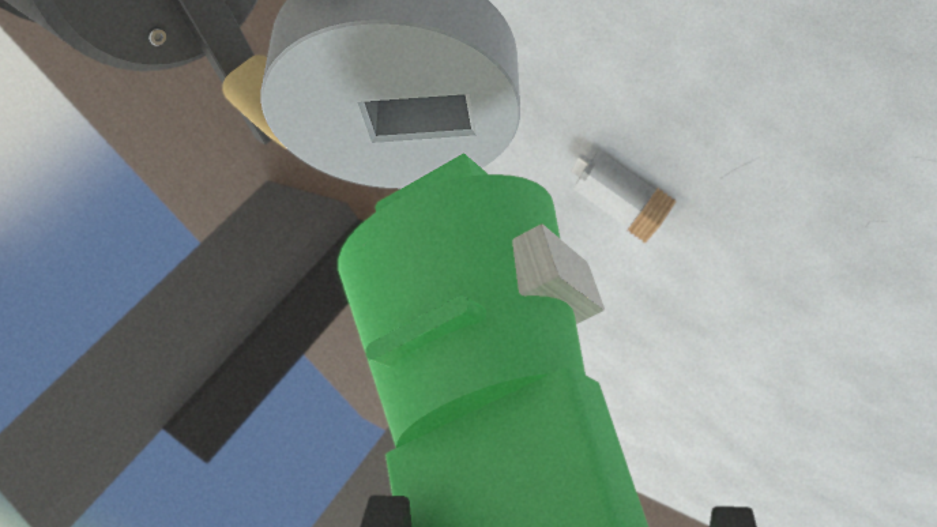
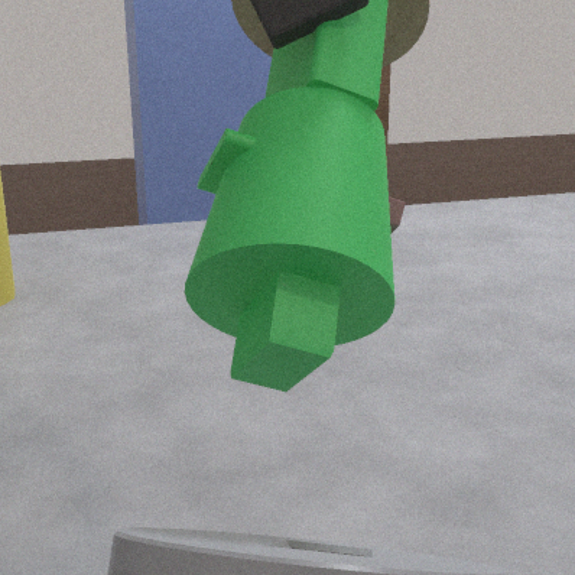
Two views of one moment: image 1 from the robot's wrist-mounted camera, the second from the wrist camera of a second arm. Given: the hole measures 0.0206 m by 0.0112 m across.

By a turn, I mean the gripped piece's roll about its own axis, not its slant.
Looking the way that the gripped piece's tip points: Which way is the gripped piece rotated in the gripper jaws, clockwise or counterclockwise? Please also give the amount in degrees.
counterclockwise, 27°
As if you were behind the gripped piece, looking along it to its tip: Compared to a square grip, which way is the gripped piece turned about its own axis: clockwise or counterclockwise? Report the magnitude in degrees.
counterclockwise, 27°
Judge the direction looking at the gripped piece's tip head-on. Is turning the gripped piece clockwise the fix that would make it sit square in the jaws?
no
